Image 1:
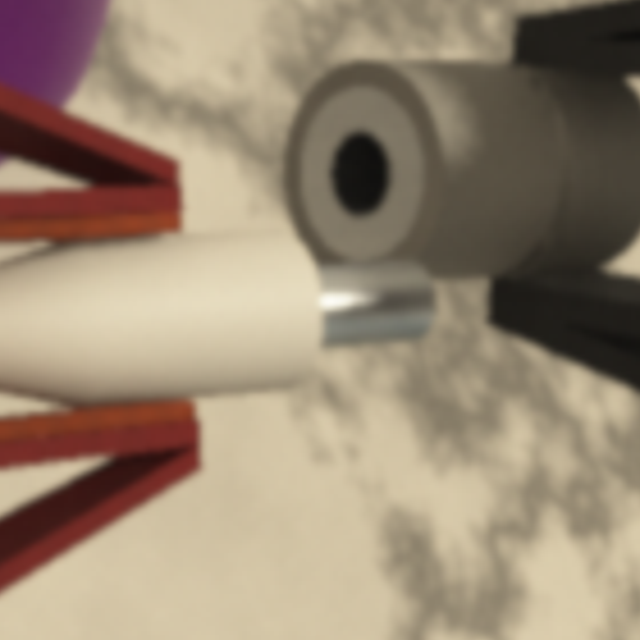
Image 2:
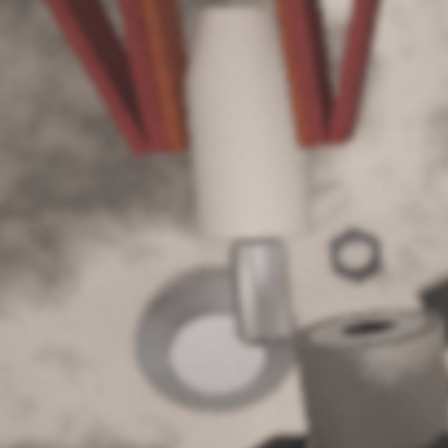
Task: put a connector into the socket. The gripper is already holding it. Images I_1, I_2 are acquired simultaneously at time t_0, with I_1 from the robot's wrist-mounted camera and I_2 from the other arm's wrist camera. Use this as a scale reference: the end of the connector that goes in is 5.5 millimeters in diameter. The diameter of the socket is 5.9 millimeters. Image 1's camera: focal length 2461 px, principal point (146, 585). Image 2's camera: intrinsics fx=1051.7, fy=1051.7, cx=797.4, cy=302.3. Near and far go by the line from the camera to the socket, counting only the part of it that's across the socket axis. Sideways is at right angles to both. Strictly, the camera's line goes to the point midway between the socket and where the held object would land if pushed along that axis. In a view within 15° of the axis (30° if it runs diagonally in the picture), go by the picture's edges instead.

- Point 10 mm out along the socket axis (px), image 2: (356, 238)
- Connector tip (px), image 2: (266, 344)
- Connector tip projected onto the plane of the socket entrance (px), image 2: (267, 349)
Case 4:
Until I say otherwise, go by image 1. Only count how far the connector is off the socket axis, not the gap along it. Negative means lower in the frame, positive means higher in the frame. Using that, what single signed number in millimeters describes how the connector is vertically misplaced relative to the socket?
-9 mm
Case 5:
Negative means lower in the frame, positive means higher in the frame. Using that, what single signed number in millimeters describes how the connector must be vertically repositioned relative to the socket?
+9 mm
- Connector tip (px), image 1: (421, 300)
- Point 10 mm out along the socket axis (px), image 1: (253, 177)
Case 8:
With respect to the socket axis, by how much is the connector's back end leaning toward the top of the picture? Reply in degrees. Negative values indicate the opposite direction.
0
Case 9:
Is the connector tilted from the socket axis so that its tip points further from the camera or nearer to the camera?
Nearer
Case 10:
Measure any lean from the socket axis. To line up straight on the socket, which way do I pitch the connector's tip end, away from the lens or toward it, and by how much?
Away from the lens, 12°
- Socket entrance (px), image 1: (360, 174)
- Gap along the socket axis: 0.001 m
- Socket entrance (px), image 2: (368, 328)
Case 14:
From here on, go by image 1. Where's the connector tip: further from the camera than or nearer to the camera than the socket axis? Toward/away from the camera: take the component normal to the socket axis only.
Nearer
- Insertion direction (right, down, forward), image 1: [0.76, -0.13, 0.64]
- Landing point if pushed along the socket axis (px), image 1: (426, 300)
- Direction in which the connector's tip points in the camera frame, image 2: [0.05, 1.00, 0.06]
